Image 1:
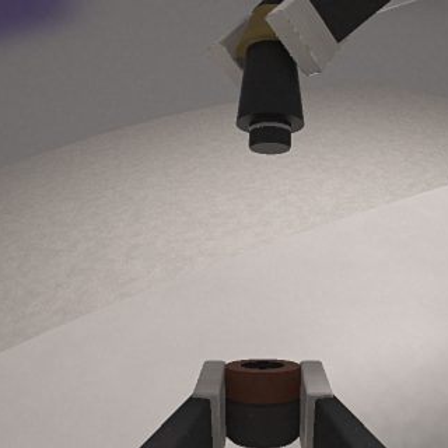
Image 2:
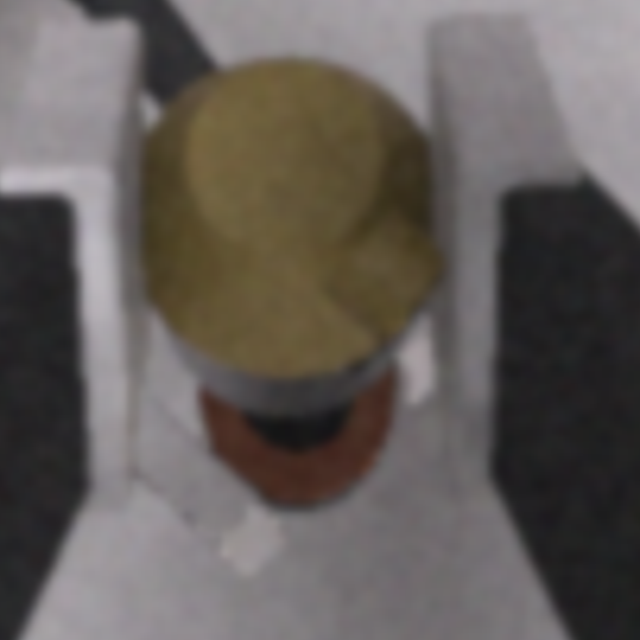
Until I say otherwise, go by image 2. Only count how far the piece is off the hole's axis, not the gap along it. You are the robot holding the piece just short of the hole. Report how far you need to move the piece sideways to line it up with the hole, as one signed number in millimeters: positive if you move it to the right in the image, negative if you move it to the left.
+1.0 mm

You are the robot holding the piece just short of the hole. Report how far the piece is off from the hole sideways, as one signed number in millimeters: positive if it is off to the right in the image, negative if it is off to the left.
-1.0 mm

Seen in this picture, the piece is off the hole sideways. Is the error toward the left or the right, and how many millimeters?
Toward the left, 1.0 mm

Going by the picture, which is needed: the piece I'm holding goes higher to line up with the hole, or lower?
higher

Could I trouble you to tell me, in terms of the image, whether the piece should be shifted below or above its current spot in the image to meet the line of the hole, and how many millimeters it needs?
Above, 2.2 mm
